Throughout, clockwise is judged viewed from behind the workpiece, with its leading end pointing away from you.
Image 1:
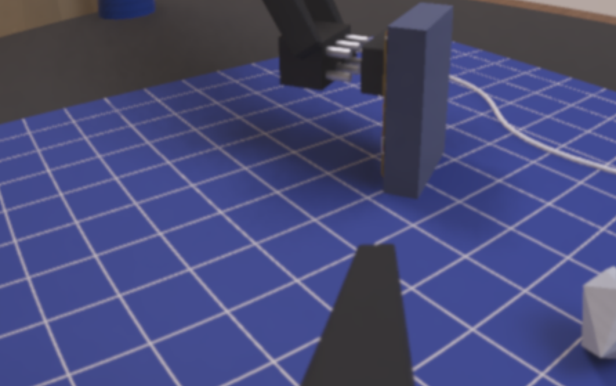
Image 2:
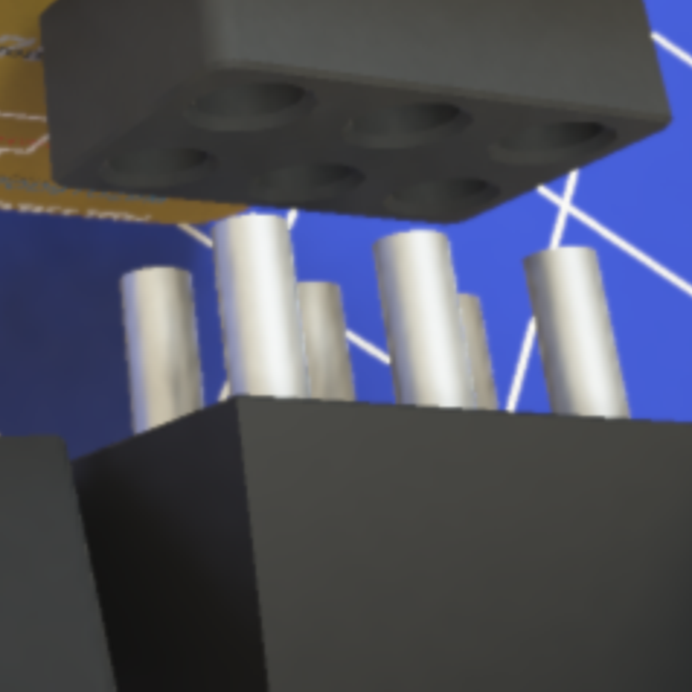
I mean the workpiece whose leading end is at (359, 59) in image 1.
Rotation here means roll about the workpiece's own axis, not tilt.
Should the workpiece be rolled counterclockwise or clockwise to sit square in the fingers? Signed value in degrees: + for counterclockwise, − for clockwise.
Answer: +23
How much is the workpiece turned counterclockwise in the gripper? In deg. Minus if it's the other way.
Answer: -23
